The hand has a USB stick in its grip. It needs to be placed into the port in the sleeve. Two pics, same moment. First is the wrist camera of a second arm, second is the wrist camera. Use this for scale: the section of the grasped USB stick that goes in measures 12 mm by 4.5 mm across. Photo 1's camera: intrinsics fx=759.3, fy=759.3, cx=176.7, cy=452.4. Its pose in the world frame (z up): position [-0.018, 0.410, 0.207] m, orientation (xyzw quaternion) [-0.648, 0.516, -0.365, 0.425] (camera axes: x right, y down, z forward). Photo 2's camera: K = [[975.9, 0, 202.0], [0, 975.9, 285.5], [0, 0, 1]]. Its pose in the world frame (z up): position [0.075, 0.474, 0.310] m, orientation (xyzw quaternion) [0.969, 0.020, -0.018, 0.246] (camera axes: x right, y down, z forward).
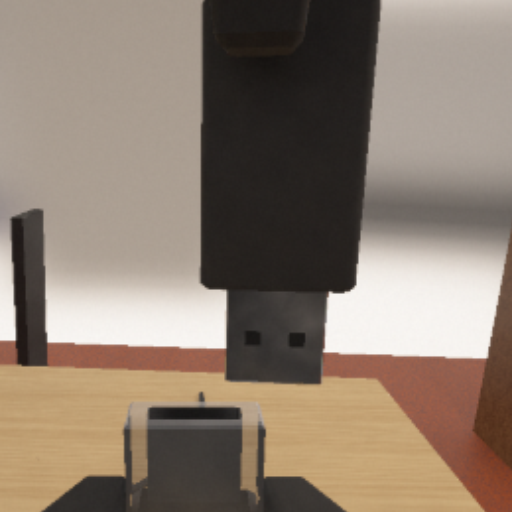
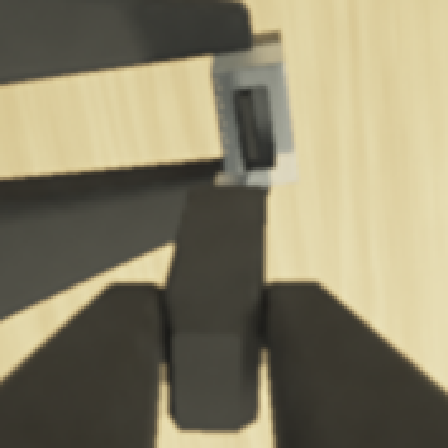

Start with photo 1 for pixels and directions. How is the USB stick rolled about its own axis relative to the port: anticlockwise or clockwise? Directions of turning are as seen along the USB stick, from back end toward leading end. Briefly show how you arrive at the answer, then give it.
Across its leading end, its midline runs from x=225, y=376 to x=321, y=380
Matched to the port, that would run from x=225, y=378 to x=320, y=378
So it's rolled about 8° clockwise
So: Clockwise
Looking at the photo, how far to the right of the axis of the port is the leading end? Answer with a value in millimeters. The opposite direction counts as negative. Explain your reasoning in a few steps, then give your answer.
Leading end at x=273, y=378, port at x=194, y=413
Gap along the axis ≈ 6.1 mm
Pushed straight in, it lands at x=271, y=424
Its miss has a component of 77.1 px to the right
Scale that way ≈ 7.58 px/mm
Offset = 77.1 / 7.58 = 10.2 mm
So: +10.2
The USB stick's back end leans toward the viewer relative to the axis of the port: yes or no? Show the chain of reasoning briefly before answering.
If it were straight, the USB stick would be seen about 74° from end-on
It's seen about 72° from end-on
Its back end leans 74 - 72 = 2° toward the viewer, so its leading end points away from the viewer
So: Yes
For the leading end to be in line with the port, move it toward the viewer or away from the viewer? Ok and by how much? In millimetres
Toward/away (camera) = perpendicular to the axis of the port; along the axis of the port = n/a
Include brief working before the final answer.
Photo 1: leading end at x=273, y=378, port at x=194, y=413
Photo 2: leading end at x=233, y=211, port at x=255, y=129
Let g be the gap along the axis, d the offset away from photo 1's camera, and s the offset to the right in photo 1
s ≈ 10.2 mm
In photo 1 it looks 4.4 mm out along the axis: 0.95 g + 0.32 d - 0.02 s = 4.4
In photo 2 it looks -3.3 mm across the axis (right is positive): 1.0 d + 0.06 s = -3.3
Solving: g = 6.2 mm, d = -3.9 mm
So: 3.9 mm away
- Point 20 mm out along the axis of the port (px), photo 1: x=194, y=261
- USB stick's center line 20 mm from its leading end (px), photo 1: x=281, y=213
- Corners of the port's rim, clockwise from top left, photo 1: x=148, y=407, x=240, y=407, x=242, y=419, x=146, y=419
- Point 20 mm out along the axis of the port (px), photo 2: x=255, y=175
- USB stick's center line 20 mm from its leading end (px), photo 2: x=224, y=271
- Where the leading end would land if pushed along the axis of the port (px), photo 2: x=234, y=196
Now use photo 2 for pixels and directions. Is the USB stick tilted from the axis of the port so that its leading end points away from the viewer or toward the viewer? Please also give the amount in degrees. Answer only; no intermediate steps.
0 degrees
